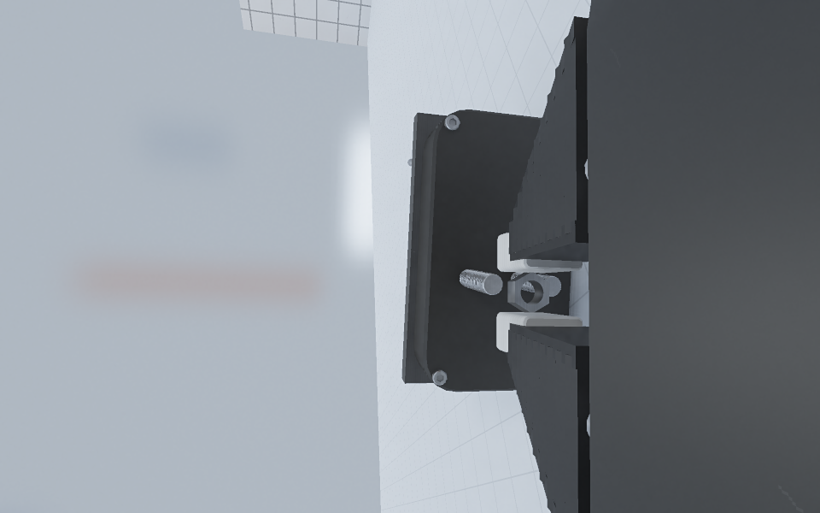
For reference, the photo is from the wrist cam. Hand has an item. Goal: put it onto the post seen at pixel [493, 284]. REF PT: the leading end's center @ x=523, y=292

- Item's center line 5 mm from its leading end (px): x=531, y=292
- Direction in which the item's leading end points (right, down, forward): [-0.16, 0.07, 0.98]
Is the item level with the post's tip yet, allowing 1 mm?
Yes
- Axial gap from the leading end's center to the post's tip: 0.7 mm
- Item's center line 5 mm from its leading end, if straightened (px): x=532, y=294
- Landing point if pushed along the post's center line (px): x=522, y=291
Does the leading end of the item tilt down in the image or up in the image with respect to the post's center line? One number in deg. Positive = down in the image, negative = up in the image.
+6
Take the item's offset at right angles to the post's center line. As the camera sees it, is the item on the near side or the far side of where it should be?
the far side
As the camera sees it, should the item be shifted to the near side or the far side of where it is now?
the near side
